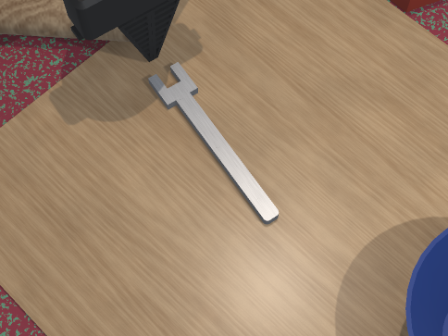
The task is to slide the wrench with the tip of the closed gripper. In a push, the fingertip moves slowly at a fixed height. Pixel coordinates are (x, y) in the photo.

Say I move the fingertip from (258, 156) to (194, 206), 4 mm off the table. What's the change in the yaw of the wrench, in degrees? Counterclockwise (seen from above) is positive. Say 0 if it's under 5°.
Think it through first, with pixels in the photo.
In the photo, it goes mostly left.
The center of mass is at (210, 136).
The push's line passes below the center of mass.
Pushing left, below the center of mass, turns it clockwise.
Answer: -34
